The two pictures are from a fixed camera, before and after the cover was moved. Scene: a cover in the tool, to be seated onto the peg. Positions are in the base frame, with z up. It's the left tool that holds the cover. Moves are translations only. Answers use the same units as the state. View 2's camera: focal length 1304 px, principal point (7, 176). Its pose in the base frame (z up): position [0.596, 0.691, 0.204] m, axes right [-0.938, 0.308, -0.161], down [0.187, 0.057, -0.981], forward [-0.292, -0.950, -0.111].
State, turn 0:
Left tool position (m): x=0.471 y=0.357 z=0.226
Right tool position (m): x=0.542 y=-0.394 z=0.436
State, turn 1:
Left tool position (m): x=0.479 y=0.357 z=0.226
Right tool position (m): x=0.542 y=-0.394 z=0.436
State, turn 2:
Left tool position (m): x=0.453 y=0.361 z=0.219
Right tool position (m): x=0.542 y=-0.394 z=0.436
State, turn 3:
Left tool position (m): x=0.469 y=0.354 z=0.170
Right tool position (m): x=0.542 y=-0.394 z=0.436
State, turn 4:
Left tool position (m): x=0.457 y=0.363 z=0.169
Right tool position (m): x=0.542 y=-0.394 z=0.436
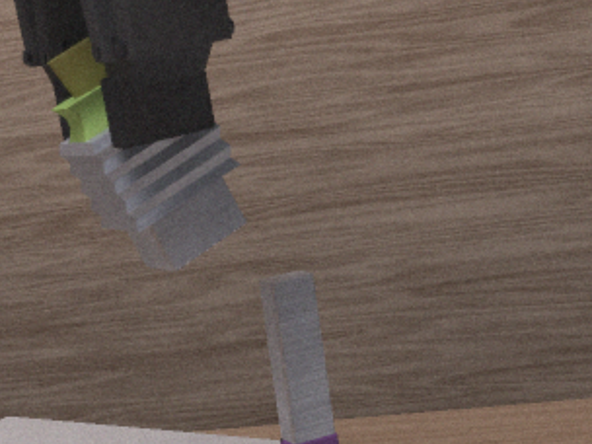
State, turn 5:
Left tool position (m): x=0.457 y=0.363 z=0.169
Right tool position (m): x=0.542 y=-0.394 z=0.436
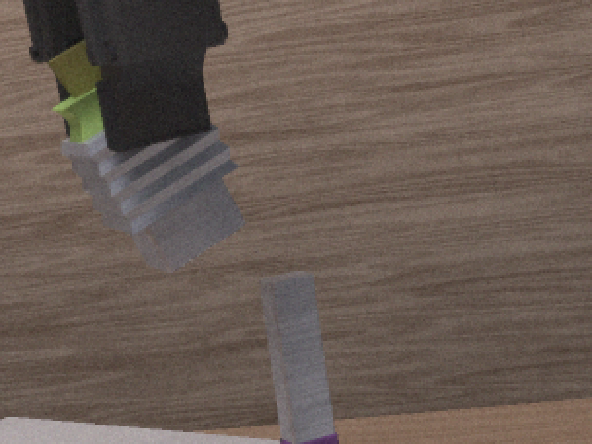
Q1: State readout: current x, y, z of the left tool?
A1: x=0.457 y=0.363 z=0.169
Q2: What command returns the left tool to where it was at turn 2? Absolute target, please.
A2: x=0.453 y=0.361 z=0.219
